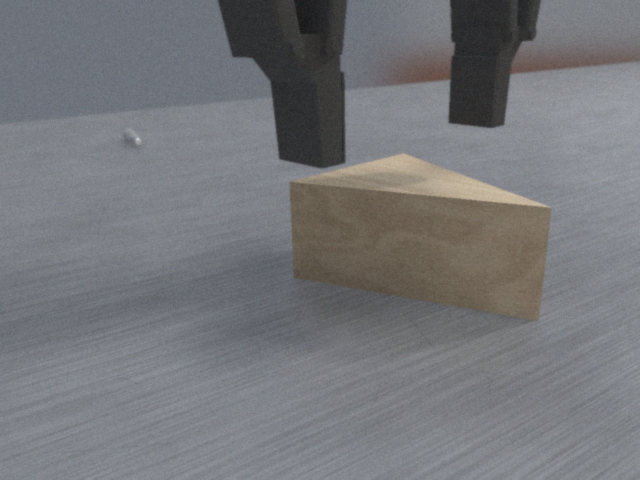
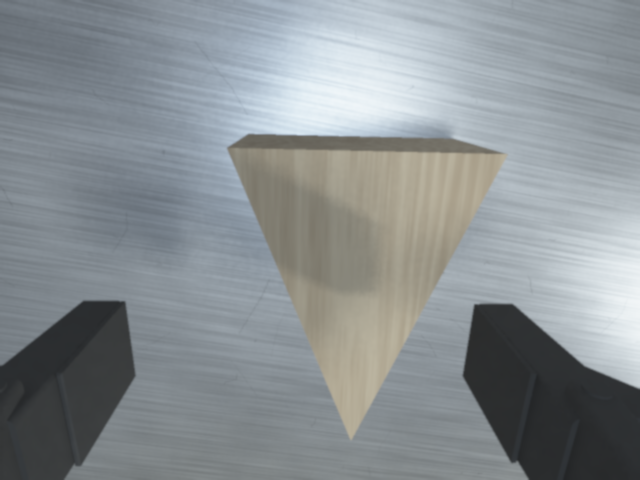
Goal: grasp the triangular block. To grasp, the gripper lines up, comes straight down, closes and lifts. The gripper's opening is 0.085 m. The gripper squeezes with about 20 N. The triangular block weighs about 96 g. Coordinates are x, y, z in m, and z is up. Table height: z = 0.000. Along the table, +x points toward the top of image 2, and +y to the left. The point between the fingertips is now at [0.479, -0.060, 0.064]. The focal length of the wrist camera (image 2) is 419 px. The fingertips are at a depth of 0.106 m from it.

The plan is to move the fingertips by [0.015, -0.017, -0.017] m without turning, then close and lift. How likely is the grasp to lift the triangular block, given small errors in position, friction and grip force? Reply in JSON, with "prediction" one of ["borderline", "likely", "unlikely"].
{"prediction": "unlikely"}
